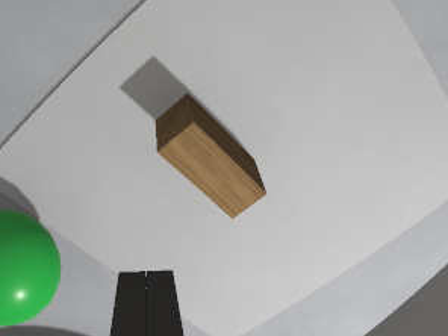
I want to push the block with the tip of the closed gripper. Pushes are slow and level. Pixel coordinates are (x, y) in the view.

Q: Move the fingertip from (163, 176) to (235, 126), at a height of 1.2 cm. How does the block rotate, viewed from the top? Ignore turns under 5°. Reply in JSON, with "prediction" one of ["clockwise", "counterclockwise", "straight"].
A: {"prediction": "clockwise"}
